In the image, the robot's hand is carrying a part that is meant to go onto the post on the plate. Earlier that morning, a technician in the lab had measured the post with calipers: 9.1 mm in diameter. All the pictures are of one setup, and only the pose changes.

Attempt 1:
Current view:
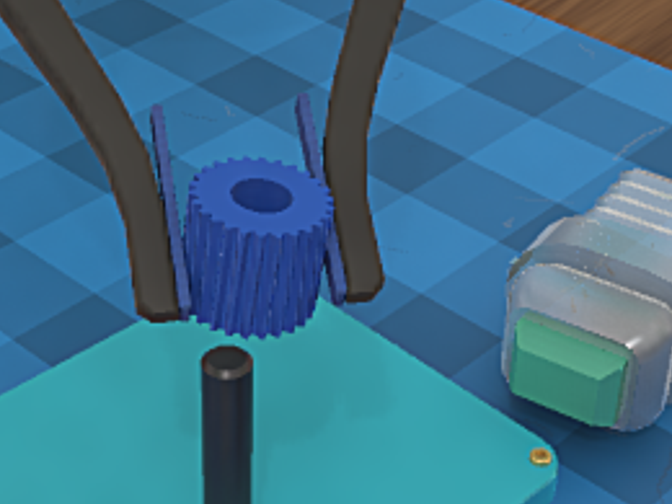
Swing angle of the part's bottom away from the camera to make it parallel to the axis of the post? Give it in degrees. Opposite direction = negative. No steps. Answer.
1
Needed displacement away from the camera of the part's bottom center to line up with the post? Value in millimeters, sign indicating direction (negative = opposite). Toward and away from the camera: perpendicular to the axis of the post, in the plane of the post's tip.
-0.5
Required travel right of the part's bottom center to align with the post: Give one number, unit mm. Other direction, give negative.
-3.3
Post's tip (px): (226, 357)

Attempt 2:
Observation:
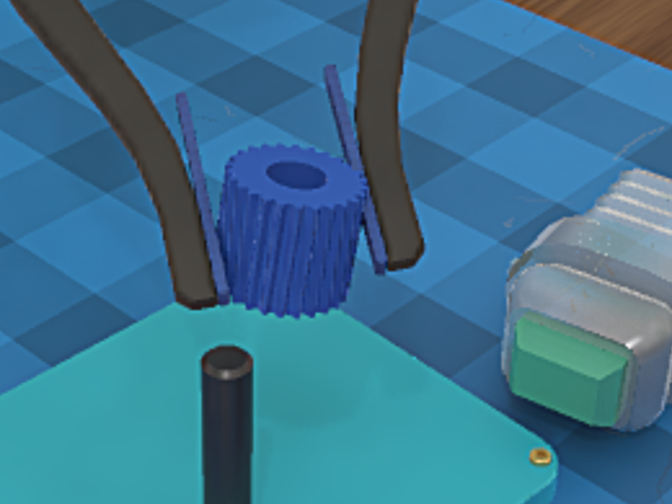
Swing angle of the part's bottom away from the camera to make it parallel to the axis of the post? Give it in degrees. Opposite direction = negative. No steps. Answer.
7
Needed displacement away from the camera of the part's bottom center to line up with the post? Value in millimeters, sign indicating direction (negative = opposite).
-3.5
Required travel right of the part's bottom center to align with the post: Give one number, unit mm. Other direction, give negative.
-8.9
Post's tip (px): (226, 357)

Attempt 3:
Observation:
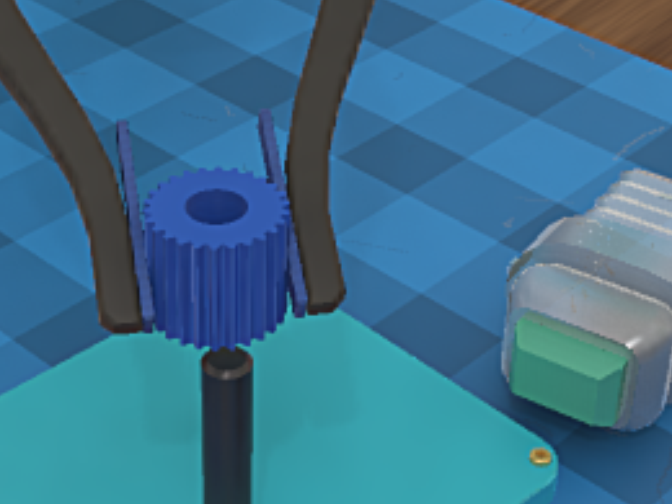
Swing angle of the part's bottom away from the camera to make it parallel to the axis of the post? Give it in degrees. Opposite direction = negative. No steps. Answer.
0
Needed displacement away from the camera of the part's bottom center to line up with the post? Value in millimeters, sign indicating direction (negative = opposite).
0.5
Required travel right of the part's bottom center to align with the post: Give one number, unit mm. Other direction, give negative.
1.6
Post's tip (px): (226, 357)

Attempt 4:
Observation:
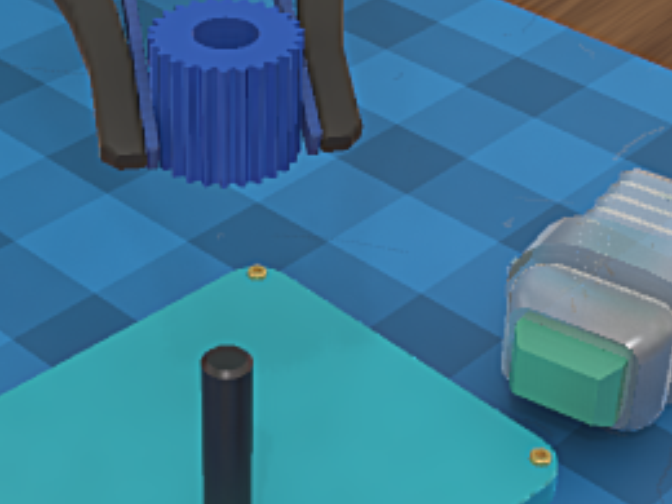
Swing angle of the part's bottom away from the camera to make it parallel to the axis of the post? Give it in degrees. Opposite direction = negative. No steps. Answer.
0
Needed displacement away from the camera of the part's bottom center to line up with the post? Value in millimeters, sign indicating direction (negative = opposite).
0.0
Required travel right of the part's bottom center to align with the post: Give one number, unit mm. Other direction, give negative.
0.0
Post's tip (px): (226, 357)

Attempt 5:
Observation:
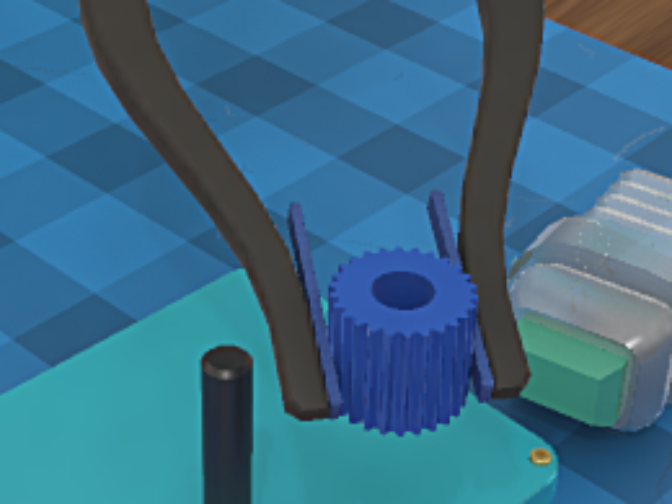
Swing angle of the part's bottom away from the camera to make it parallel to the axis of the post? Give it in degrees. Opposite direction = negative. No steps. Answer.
0
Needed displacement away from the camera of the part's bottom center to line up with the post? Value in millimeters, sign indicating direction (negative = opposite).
10.8
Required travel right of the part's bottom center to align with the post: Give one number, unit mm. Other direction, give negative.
-28.8
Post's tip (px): (226, 357)

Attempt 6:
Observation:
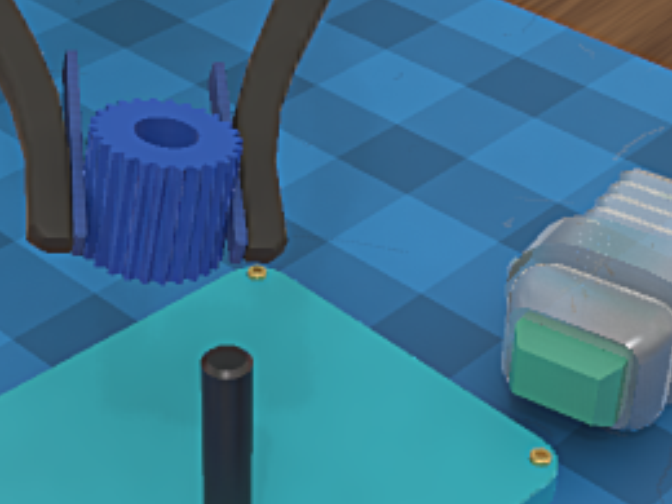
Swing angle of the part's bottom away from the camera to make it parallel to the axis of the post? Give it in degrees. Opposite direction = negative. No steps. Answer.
5
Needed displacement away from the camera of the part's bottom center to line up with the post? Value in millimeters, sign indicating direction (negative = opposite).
6.2
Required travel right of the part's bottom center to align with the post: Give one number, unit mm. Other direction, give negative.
12.5
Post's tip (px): (226, 357)

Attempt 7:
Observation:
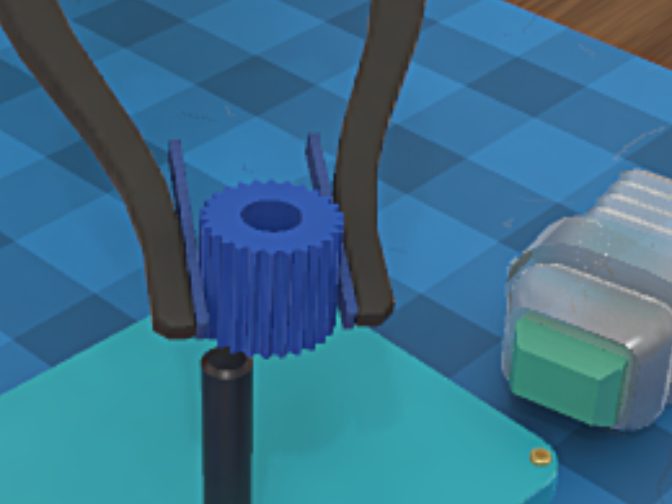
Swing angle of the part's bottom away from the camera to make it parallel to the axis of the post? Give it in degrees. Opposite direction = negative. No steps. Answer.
3
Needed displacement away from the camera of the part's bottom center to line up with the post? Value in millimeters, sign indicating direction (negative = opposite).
-0.4
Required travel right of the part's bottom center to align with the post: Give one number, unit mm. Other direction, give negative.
-6.7
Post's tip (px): (226, 357)

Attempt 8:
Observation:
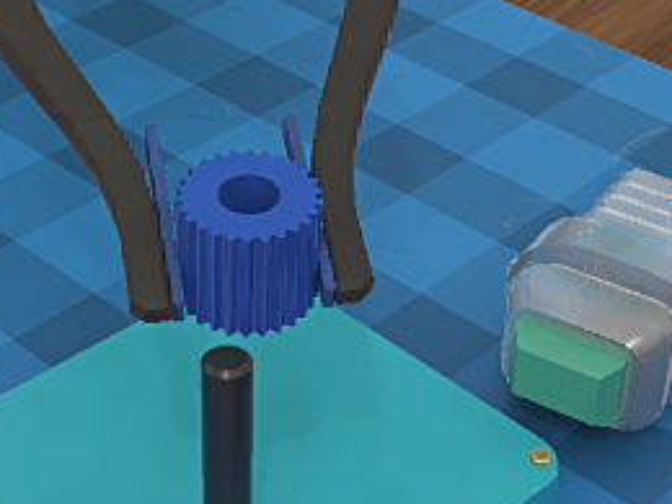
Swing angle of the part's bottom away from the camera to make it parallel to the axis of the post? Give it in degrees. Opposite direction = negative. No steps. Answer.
-5
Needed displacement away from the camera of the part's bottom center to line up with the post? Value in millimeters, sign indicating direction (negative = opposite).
-0.5
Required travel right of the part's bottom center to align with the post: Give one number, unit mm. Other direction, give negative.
-3.4
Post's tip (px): (226, 357)
